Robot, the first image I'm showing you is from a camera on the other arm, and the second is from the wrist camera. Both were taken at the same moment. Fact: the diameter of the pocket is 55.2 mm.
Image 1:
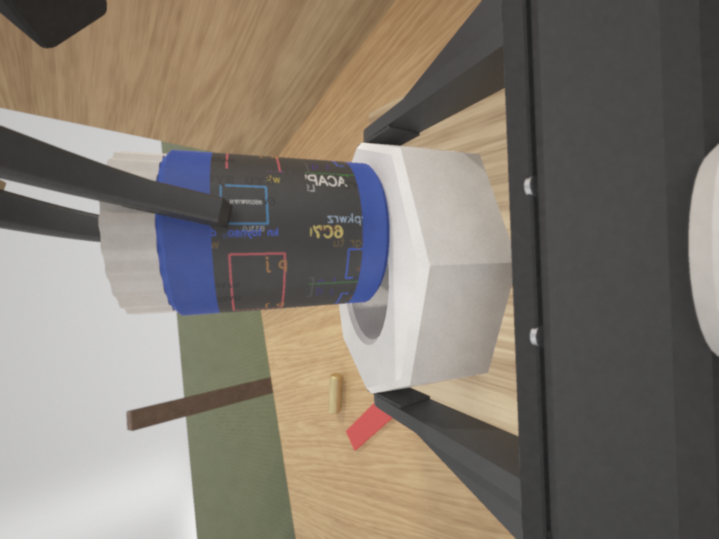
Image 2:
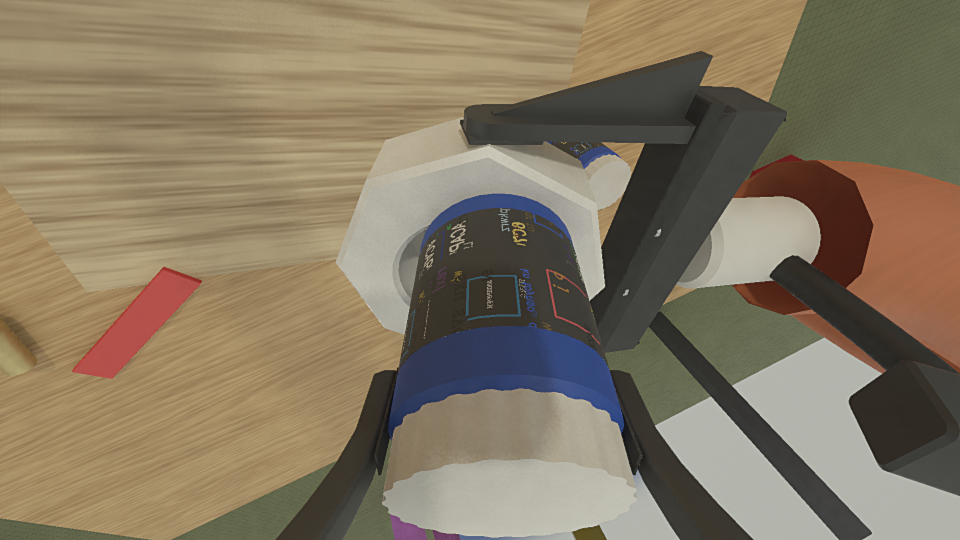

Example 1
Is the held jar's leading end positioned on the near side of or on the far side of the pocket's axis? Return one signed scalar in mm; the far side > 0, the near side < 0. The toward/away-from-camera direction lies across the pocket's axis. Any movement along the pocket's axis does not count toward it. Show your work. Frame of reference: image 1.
Image 1: leading end at [364, 234], pocket at [361, 272]
Image 2: leading end at [496, 255], pocket at [470, 281]
Let g be the gap along the axis, d the offset away from image 1's camera, and s the offset downward in image 1
s ≈ -15.3 mm
In image 1 it looks -1.8 mm out along the axis: 0.95 g + 0.31 d + 0.02 s = -1.8
In image 2 it looks 8.6 mm across the axis (right is positive): -1.0 d - 0.09 s = 8.6
Solving: g = 0.8 mm, d = -7.2 mm
=> -7.2

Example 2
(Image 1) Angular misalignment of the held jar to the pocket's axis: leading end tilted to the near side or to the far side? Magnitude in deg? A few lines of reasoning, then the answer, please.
If it were straight, the held jar would be seen about 72° from end-on
It's seen about 70° from end-on
Its back end leans 72 - 70 = 2° to the near side, so its leading end points to the far side
=> Far side, 2 degrees

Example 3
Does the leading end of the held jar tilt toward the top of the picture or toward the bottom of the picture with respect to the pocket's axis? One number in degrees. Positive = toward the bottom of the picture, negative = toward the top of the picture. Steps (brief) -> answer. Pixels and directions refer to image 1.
Leading end at [364, 234]
50 mm back along its center line: [226, 234]
If it were straight, that would be at [227, 235]
The difference has a component of 0.4 px toward the top of the picture
At about 2.92 px/mm, that's 0.4 / 2.92 = 0.1 mm
Its back end leans asin(0.1 / 50) = 0° that way
=> 0
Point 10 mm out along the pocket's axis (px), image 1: [337, 273]
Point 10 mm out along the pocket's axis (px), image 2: [469, 301]
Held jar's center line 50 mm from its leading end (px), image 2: [502, 382]
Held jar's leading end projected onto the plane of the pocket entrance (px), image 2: [496, 254]
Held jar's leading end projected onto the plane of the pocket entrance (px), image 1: [365, 234]
